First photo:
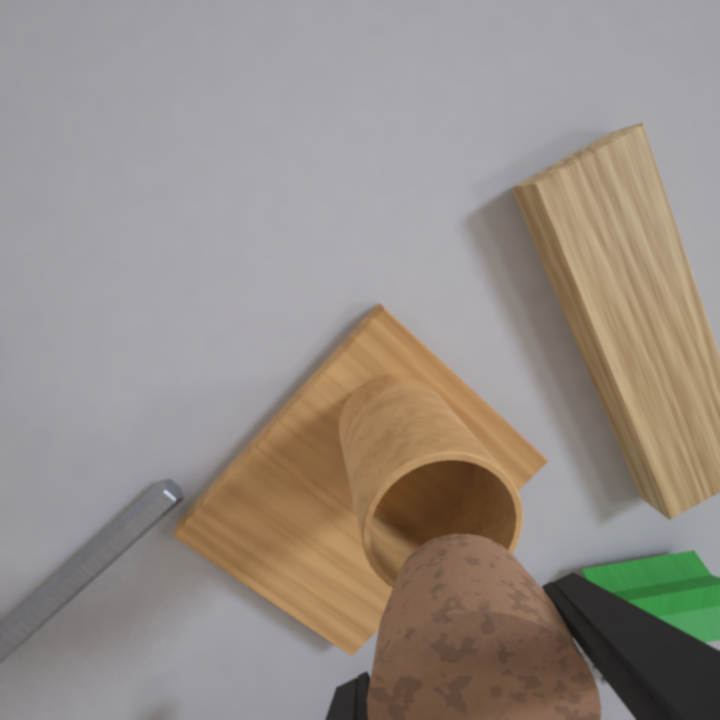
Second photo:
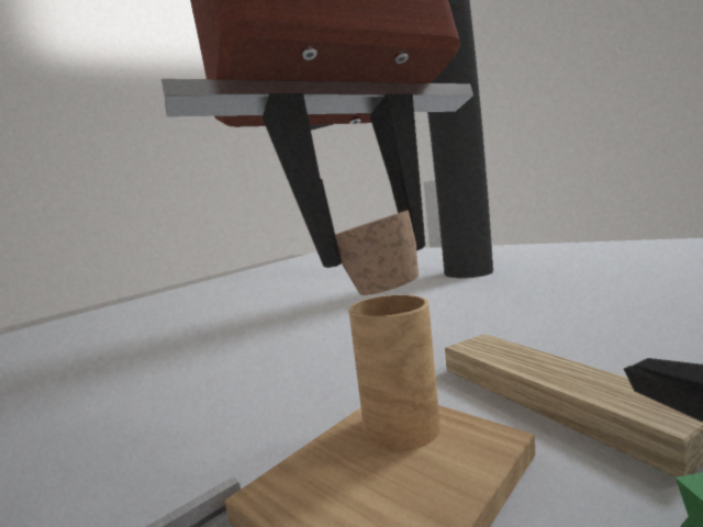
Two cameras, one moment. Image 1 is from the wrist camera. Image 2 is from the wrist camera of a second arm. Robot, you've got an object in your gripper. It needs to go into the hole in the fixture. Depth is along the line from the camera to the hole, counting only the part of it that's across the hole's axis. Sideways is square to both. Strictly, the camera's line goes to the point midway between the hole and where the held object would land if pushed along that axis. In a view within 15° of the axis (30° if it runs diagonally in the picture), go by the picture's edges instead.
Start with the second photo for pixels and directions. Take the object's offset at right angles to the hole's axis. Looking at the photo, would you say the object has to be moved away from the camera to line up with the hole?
Yes
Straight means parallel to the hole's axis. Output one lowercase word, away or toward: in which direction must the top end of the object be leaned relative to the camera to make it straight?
toward
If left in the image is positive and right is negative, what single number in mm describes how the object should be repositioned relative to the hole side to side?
+1.1 mm
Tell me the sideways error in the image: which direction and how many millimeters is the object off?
Right, 1.1 mm
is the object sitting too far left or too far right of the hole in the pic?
too far right
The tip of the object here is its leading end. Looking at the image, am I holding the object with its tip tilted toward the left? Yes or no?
No
